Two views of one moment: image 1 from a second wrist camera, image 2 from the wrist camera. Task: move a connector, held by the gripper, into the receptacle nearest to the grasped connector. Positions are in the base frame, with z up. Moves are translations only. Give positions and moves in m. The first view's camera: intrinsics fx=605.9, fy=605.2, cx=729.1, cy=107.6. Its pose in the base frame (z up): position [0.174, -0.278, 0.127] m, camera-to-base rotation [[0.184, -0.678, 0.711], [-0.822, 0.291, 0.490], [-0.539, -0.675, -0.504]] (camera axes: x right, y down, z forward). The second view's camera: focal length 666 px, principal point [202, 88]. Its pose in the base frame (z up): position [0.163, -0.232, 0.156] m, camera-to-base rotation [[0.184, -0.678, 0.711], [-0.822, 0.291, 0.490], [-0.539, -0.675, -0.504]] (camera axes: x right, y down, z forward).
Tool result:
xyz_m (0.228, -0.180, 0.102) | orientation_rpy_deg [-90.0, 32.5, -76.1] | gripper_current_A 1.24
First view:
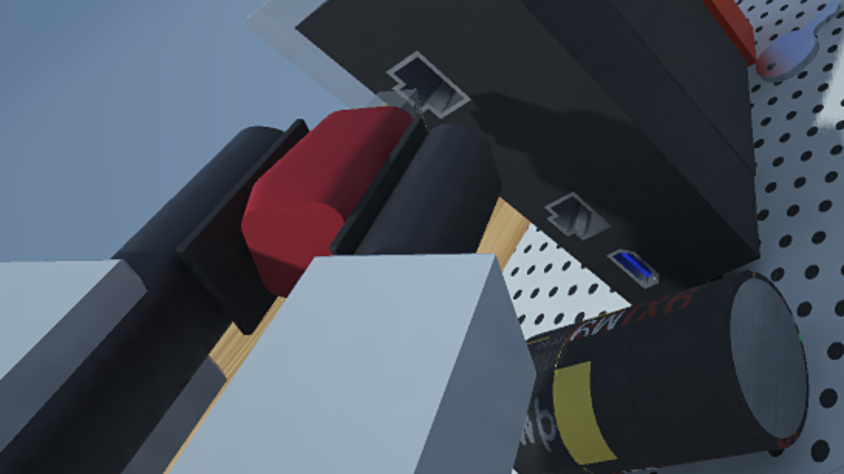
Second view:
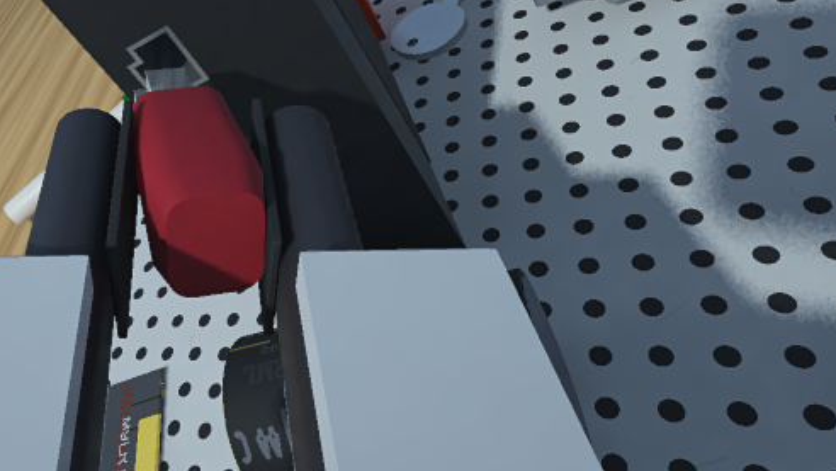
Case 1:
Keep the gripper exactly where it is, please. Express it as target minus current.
(0.000, 0.000, 0.000)

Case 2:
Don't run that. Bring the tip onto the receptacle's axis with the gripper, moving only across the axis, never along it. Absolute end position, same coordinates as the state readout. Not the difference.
(0.228, -0.180, 0.102)
